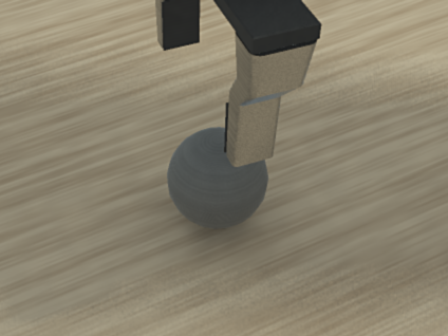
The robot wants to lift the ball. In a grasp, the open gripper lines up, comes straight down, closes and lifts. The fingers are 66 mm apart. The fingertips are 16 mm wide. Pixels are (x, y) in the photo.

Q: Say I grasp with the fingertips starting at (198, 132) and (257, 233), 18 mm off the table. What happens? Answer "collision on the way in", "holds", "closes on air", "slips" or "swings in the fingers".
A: holds
